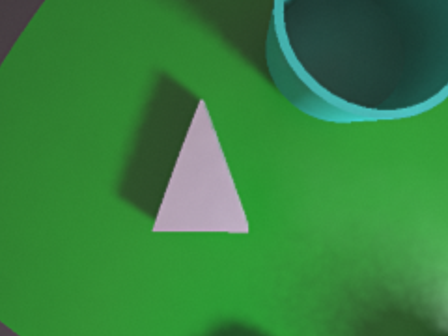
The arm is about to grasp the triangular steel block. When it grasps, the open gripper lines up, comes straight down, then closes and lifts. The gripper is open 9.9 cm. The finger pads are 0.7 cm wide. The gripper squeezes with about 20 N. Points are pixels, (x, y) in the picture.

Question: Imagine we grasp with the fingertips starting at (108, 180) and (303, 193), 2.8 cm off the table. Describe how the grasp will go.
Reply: The fingers miss it, and close on air.
